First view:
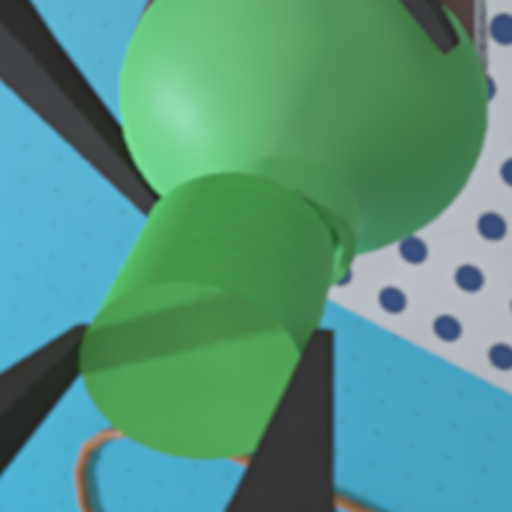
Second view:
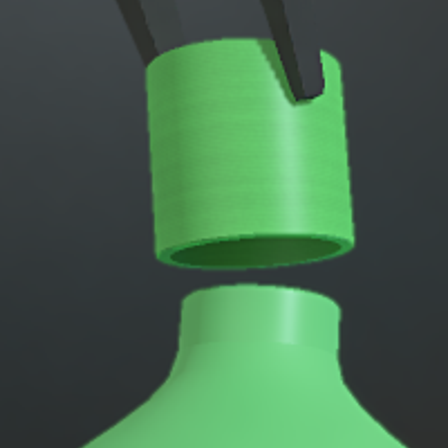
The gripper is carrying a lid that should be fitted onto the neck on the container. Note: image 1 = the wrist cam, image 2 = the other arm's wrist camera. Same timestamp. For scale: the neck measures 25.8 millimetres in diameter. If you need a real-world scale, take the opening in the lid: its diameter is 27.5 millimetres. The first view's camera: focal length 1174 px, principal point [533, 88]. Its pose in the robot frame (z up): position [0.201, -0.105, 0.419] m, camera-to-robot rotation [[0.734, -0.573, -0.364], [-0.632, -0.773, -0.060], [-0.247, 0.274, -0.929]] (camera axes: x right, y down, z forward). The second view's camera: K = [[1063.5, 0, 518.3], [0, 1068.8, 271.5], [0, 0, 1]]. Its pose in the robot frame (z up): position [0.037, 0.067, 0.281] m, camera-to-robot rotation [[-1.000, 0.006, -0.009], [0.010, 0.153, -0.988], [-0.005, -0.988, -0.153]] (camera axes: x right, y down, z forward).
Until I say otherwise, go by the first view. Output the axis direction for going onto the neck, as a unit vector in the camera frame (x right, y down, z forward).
[-0.04, -0.57, 0.82]
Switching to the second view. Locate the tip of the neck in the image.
[262, 304]
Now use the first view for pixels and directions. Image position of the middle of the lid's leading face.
[239, 254]
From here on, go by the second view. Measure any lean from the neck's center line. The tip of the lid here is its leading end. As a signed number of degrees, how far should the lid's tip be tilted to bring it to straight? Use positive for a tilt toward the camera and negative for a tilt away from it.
+6.9°
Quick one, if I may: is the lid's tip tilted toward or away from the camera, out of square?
Away
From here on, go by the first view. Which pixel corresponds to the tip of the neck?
[280, 247]
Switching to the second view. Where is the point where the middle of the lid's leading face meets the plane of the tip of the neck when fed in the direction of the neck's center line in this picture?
[255, 293]
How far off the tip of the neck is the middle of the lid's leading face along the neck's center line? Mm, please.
6.9 mm
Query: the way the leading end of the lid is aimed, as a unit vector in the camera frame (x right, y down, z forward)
[0.10, 0.99, -0.13]
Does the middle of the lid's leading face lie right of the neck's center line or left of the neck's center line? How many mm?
1.3 mm left
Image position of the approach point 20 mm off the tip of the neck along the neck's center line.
[268, 193]
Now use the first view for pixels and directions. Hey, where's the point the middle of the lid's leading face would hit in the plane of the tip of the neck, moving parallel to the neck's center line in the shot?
[246, 226]
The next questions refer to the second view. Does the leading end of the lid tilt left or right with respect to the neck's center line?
right
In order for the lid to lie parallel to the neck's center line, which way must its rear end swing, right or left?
right
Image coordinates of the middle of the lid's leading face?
[257, 253]
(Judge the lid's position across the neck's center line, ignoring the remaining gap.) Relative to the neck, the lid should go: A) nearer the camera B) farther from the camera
B
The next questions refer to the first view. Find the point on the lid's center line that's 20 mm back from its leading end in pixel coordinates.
[210, 328]
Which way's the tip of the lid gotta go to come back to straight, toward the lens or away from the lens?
Toward
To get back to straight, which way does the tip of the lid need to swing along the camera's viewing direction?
Toward the camera
